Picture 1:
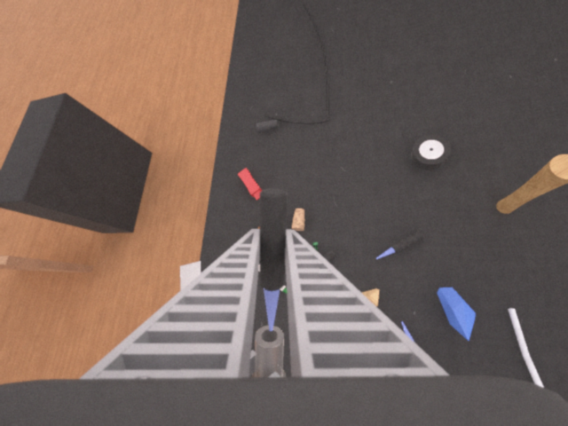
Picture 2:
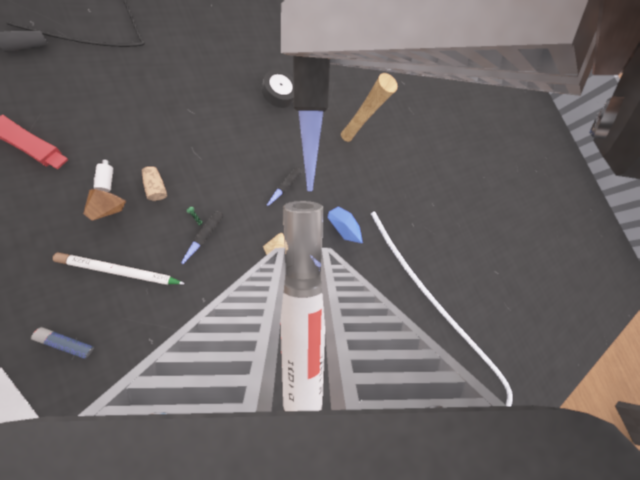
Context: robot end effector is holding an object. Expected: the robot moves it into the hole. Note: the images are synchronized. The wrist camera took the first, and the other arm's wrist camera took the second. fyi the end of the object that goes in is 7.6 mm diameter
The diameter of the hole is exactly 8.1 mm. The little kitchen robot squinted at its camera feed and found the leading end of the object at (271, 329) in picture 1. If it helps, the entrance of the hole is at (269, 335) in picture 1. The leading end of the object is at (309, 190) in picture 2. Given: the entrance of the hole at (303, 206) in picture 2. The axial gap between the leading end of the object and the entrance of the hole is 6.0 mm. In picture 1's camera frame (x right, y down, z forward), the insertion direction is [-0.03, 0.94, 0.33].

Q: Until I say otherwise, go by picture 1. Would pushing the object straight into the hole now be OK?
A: No. Move the object 0.7 mm to the left and 2.5 mm further from the camera. Then guide it straight in.
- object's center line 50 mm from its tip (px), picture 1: (272, 233)
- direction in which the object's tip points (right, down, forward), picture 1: [-0.03, 0.94, 0.33]
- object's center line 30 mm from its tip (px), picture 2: (311, 93)
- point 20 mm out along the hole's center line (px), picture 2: (303, 147)
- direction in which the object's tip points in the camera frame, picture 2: [-0.03, 0.92, 0.39]
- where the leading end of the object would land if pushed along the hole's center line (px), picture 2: (309, 207)
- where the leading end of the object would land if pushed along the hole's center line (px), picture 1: (270, 339)
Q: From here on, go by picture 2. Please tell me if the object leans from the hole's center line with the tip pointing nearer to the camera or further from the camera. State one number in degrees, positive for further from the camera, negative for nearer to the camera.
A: 0
